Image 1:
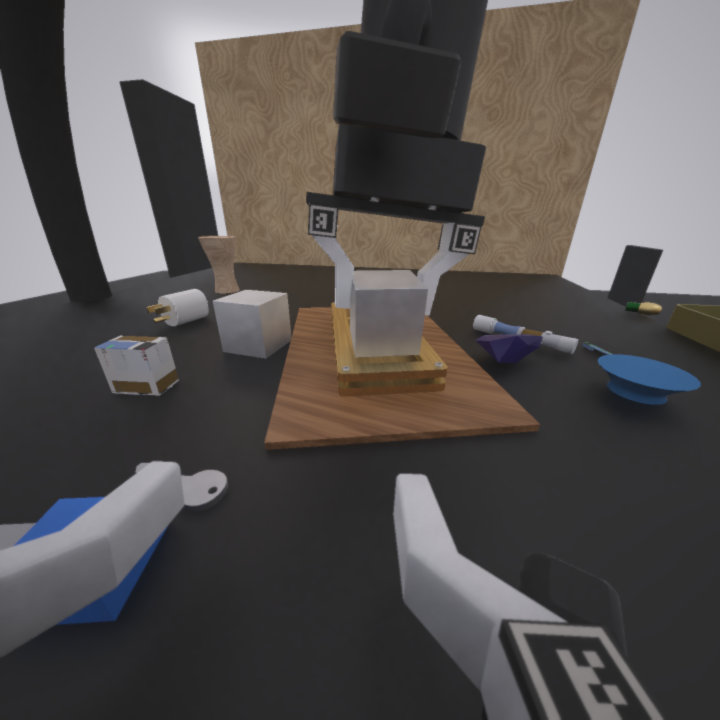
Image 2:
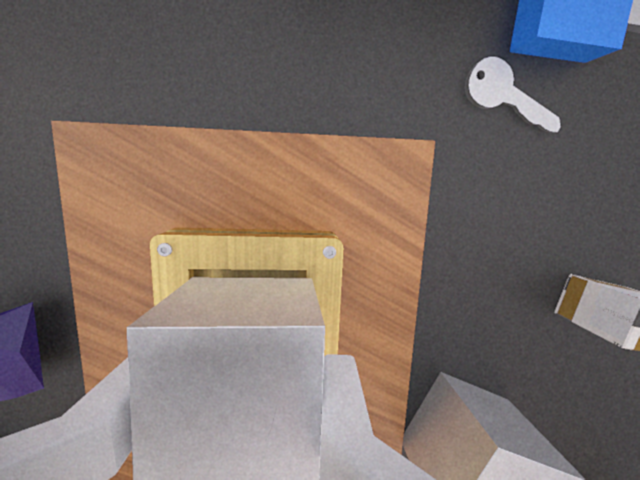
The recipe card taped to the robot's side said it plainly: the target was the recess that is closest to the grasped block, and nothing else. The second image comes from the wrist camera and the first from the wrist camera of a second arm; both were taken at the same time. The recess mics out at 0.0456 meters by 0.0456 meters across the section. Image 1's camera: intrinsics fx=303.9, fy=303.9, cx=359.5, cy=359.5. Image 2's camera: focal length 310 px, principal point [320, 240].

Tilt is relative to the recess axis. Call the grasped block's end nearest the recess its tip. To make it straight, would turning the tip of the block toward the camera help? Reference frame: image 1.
Yes
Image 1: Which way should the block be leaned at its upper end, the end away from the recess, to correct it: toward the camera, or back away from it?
Back away from it
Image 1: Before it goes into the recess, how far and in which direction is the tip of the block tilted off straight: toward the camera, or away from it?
5° away from the camera
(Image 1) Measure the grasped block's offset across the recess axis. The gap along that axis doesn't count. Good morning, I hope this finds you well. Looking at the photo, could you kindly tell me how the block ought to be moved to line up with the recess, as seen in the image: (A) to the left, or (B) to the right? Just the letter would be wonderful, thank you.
B
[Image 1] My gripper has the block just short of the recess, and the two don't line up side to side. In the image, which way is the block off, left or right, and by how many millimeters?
Left, 2.4 mm
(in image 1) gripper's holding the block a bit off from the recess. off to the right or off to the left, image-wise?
to the left
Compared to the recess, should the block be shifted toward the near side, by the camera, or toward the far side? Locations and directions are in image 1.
Toward the near side, 1.1 mm.
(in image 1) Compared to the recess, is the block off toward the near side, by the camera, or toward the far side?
Toward the far side, 1.1 mm.
